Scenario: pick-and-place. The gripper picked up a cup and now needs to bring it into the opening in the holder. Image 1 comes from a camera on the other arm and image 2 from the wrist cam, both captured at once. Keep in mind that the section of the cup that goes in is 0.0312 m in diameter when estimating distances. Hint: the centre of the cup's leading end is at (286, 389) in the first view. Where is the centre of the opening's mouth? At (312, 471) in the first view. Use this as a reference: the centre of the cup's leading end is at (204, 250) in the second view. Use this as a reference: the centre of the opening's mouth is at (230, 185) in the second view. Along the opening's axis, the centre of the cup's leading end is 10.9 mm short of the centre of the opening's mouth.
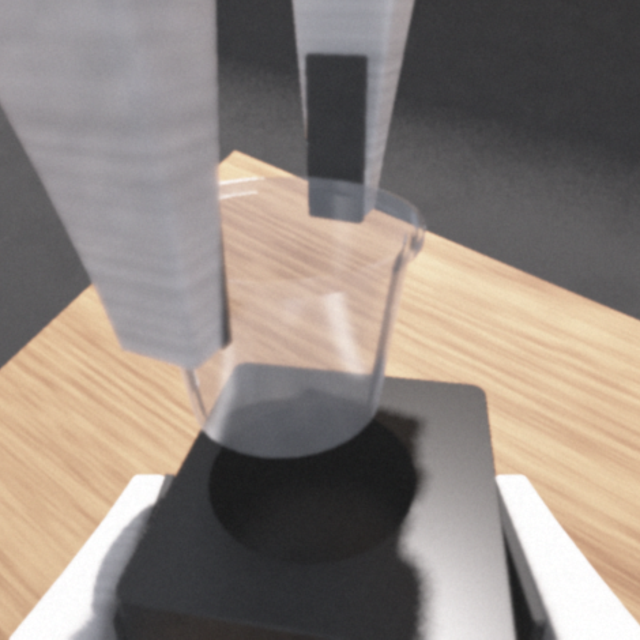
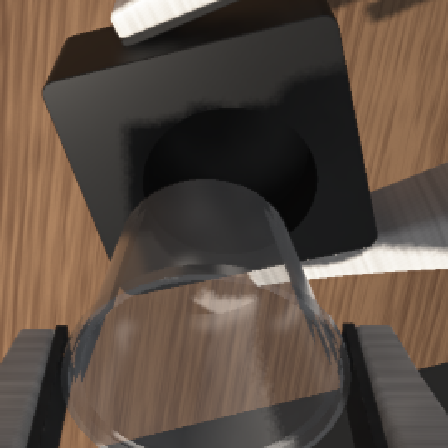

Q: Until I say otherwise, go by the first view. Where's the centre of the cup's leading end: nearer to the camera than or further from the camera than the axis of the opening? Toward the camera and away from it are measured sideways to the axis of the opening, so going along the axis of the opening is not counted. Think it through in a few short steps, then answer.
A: The first view: leading end at (286, 389), opening at (312, 471)
The second view: leading end at (204, 250), opening at (230, 185)
Let g be the gap along the axis, d the offset away from the first view's camera, and s the offset to the right in the first view
s ≈ -3.9 mm
In the first view it looks 13.1 mm out along the axis: 0.7 g + 0.71 d + 0.02 s = 13.1
In the second view it looks -5.5 mm across the axis (right is positive): -0.91 d - 0.41 s = -5.5
Solving: g = 10.9 mm, d = 7.8 mm
Answer: Further
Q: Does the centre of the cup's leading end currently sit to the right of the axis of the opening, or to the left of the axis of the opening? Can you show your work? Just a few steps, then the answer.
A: Leading end at (286, 389), opening at (312, 471)
Gap along the axis ≈ 10.9 mm
Pushed straight in, it lands at (289, 439)
Its miss has a component of 22.7 px to the left
Scale that way ≈ 5.87 px/mm
Offset = 22.7 / 5.87 = 3.9 mm
Answer: Left
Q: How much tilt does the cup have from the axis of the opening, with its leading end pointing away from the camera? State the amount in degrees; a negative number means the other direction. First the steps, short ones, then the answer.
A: If it were straight, the cup would be seen about 52° from end-on
It's seen about 52° from end-on
Its rear end leans 52 - 52 = 0°
Answer: 0
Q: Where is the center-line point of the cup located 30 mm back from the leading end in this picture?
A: (279, 222)
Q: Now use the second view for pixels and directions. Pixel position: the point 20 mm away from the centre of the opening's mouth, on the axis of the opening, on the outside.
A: (234, 251)
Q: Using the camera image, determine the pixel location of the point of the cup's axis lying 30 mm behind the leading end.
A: (205, 382)
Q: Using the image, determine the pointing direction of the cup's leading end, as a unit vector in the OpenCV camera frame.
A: [0.00, -0.45, 0.89]
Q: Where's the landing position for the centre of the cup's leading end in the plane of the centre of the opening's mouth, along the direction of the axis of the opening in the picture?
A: (204, 215)
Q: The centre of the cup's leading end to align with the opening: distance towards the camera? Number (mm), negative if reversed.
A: 6.9
